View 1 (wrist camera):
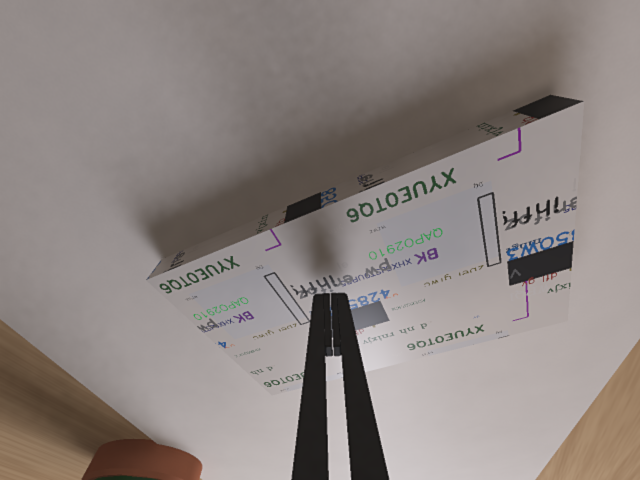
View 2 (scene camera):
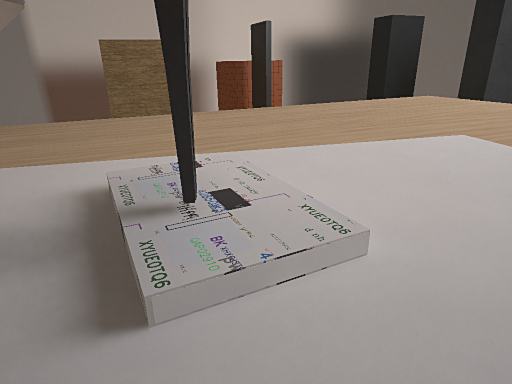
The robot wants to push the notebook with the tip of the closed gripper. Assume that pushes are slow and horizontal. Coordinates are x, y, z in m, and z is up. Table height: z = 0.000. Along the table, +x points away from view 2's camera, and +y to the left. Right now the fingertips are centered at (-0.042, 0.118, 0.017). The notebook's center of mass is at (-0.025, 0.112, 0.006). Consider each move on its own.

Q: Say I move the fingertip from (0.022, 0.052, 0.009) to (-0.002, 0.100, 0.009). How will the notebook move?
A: It slides, and turns counterclockwise by about 5° (seen from above).

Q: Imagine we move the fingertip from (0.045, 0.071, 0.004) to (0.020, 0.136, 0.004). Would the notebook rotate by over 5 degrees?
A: Yes

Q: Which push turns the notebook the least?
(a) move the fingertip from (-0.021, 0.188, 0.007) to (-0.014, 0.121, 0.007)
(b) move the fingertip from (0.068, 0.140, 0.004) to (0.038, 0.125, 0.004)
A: (b)
